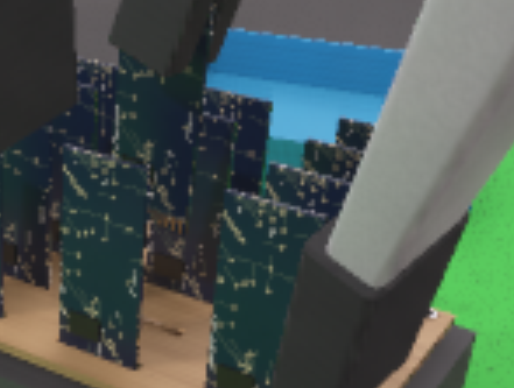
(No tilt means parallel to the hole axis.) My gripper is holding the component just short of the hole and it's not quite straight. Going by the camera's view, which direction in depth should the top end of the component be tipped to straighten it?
Away from the camera

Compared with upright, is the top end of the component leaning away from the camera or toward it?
toward

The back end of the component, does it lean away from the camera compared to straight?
No
